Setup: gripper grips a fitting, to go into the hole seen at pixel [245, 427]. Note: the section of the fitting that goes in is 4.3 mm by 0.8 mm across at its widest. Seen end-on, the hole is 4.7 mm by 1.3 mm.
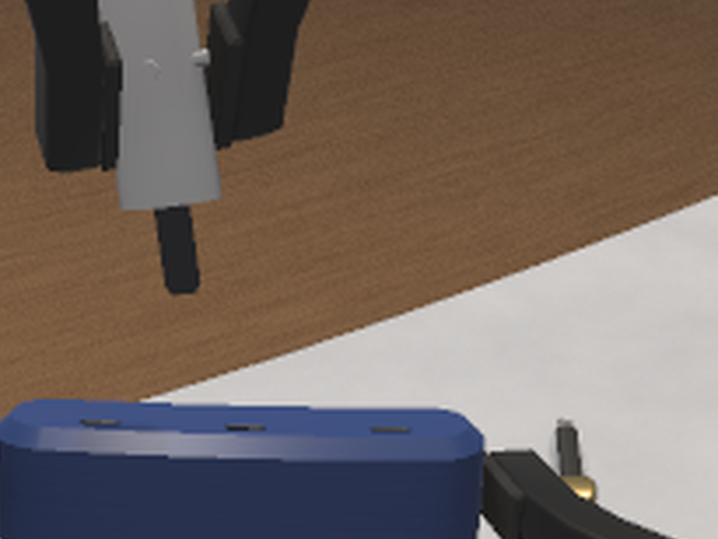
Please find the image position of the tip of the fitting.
(184, 293)

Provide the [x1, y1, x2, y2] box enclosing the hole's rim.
[225, 425, 264, 430]

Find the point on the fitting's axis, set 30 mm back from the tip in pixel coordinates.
(147, 41)

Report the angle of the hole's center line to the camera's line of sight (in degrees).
70°

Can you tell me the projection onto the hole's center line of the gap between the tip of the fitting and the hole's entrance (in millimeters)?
17.8 mm

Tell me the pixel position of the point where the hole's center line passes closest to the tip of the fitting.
(248, 287)

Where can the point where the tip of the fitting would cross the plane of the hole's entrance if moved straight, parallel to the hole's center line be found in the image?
(181, 435)

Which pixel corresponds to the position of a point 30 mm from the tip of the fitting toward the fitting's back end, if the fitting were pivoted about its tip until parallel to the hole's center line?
(185, 39)

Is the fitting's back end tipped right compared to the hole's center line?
no

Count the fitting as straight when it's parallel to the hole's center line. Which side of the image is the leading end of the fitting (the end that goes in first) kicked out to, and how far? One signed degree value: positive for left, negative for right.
-8°

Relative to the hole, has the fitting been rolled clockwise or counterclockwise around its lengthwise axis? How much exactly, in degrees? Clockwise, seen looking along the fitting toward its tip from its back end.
Unclear from this view: probably between 21° clockwise and 24° counterclockwise. A closer look or another angle would help.

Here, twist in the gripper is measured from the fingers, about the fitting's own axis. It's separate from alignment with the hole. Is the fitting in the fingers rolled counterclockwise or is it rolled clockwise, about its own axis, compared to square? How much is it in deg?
Unclear from this view: somewhere between 37° clockwise and 8° counterclockwise. A closer look or another angle would help.

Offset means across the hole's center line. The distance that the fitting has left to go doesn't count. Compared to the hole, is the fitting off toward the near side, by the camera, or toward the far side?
Toward the near side, 3.0 mm.

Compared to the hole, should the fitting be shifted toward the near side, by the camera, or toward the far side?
Toward the far side, 3.0 mm.

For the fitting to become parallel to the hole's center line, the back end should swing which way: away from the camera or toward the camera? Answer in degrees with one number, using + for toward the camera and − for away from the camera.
0
